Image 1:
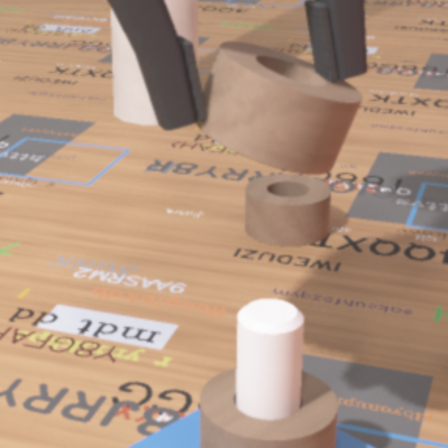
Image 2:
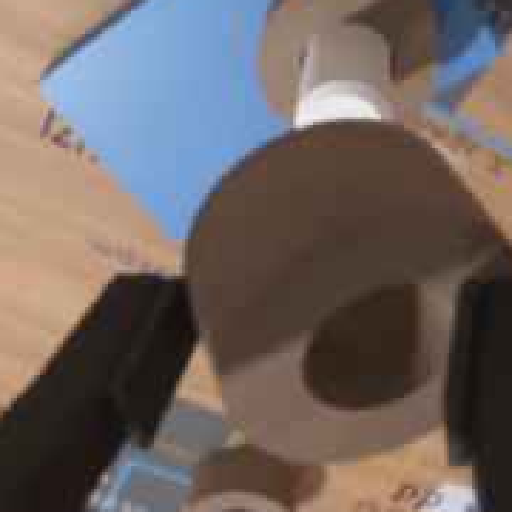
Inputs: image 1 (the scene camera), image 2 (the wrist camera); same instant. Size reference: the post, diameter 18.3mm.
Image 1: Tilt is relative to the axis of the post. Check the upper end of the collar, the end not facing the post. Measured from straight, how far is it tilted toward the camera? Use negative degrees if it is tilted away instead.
-3°
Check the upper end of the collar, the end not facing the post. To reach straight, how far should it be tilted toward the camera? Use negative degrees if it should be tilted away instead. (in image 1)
3°
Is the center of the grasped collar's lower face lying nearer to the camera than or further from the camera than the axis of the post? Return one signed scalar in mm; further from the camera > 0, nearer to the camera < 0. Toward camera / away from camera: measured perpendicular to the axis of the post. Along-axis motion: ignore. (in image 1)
+7
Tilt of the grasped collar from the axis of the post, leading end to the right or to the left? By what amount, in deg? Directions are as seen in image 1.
19° left
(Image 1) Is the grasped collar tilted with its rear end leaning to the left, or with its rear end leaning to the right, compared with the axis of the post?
right
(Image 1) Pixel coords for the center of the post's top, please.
[270, 310]
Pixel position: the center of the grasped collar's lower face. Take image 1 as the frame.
[262, 141]
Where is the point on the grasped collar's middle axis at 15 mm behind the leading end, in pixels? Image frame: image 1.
[283, 90]
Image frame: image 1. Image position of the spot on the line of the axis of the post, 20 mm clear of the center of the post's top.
[272, 245]
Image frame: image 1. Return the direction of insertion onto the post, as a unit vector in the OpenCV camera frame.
[0.02, 0.93, 0.37]
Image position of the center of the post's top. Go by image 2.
[343, 129]
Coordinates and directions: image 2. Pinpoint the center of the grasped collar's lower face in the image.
[327, 247]
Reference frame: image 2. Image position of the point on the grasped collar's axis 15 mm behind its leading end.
[365, 319]
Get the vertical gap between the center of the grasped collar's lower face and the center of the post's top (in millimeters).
48
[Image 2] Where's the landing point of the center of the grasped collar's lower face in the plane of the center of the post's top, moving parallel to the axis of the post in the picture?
[336, 92]
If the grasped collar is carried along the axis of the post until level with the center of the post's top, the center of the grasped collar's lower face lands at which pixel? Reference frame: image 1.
[258, 298]
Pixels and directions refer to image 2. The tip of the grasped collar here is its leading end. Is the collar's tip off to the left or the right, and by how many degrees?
The left, 20°
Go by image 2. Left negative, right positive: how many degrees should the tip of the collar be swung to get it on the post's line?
20°
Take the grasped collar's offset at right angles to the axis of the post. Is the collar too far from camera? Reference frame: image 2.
No
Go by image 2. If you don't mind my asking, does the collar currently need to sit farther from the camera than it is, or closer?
farther
